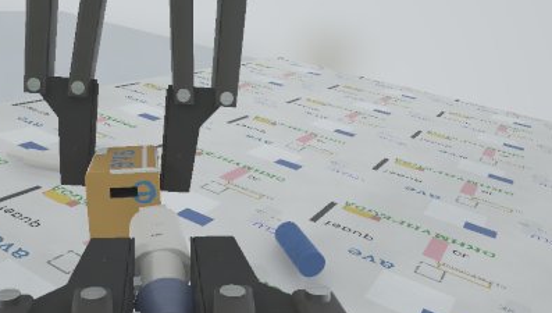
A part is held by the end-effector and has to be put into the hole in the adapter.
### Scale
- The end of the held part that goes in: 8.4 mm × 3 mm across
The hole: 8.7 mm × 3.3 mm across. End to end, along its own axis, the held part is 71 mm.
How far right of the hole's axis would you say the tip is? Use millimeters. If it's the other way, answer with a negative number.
9.6

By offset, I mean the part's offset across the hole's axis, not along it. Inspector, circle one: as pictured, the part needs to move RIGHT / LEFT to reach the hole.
Left

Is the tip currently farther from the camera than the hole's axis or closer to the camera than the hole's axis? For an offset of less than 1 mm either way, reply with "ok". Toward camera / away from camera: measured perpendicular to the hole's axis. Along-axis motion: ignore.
Farther

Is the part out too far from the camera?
Yes

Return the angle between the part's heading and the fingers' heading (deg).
3

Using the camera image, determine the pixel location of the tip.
[153, 210]

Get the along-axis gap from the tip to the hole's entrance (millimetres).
4.0

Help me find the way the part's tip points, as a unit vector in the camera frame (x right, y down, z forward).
[-0.07, -0.22, 0.97]

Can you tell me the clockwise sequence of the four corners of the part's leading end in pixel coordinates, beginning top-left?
[139, 207], [165, 204], [166, 212], [141, 216]

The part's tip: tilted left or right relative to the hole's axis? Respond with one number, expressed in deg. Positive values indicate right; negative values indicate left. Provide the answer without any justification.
-2

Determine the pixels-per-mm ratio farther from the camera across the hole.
3.0

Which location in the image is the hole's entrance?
[123, 192]
